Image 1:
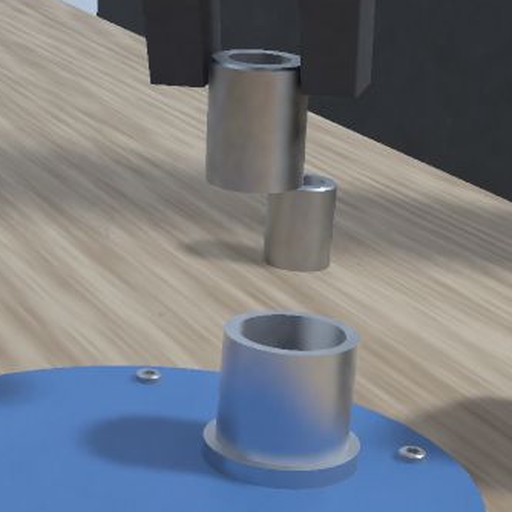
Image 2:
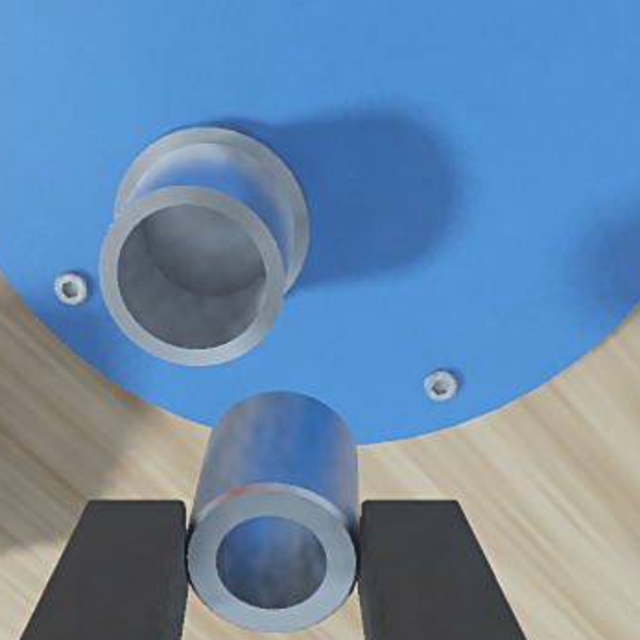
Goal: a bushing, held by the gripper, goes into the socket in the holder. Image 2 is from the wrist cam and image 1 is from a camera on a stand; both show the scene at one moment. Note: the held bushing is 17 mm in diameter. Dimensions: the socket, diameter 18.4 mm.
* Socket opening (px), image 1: (292, 332)
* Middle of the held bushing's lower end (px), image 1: (254, 180)
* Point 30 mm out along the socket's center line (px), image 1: (308, 157)
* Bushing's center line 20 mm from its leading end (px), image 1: (259, 65)
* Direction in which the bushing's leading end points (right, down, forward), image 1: [-0.07, 0.95, 0.31]
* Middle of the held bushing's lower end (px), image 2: (281, 461)
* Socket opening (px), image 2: (191, 279)
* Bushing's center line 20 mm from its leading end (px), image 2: (272, 557)
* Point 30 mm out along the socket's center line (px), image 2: (149, 387)
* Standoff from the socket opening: 21.7 mm
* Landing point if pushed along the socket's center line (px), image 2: (293, 377)
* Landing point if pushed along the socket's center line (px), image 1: (244, 299)
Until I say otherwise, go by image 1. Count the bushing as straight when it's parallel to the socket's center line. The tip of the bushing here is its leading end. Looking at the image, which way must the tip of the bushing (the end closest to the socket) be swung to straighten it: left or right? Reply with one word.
left
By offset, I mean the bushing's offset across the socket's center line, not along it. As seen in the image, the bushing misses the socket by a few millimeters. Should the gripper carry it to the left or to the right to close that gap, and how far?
To the right, 8.7 mm
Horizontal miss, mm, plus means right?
-8.7 mm
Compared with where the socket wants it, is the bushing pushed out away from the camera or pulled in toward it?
Pushed out
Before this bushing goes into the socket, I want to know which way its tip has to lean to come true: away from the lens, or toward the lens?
Toward the lens
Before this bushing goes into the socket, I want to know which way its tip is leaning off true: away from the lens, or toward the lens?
Away from the lens
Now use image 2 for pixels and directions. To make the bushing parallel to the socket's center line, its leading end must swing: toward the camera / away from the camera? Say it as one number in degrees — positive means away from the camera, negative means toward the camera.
-3
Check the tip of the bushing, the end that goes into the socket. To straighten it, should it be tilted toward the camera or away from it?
Toward the camera
